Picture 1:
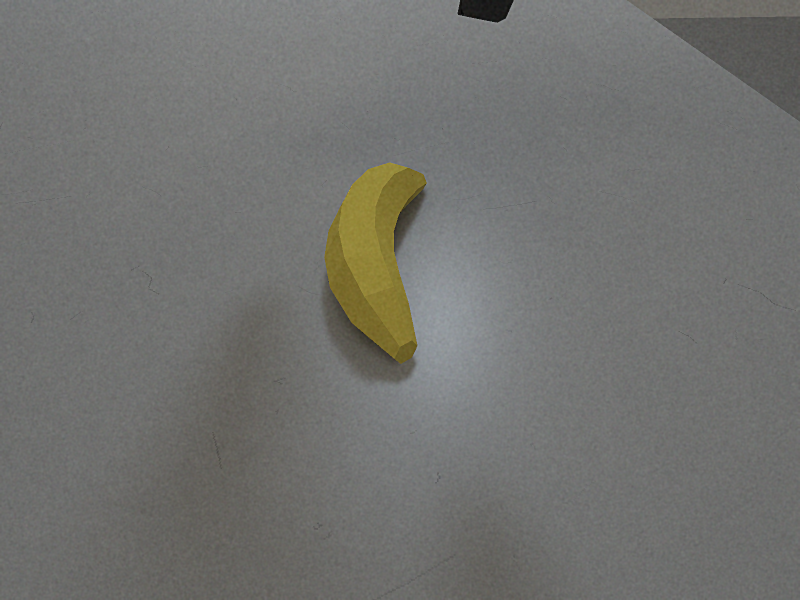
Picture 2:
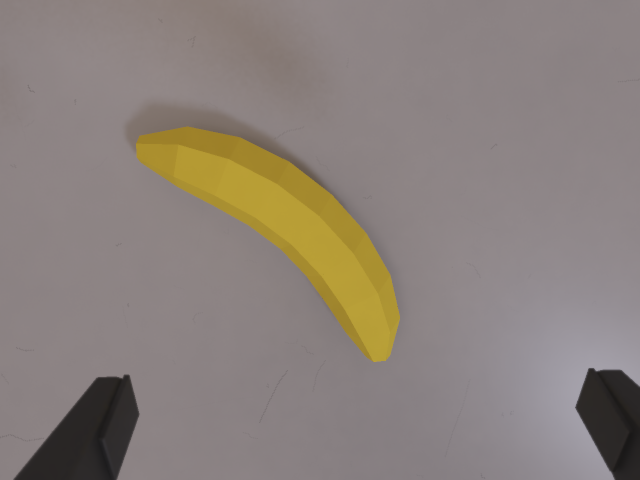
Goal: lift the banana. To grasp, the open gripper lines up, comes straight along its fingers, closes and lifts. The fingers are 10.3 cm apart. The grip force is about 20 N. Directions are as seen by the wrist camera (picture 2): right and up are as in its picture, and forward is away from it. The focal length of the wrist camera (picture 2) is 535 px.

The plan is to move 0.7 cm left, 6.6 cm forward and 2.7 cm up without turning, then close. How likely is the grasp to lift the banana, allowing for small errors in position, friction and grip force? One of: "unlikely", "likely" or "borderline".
unlikely

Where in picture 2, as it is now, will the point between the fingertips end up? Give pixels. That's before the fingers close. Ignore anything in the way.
(324, 261)

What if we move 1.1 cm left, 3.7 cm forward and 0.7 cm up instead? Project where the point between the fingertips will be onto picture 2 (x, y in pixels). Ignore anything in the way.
(312, 334)

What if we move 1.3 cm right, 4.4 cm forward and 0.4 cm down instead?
(391, 363)
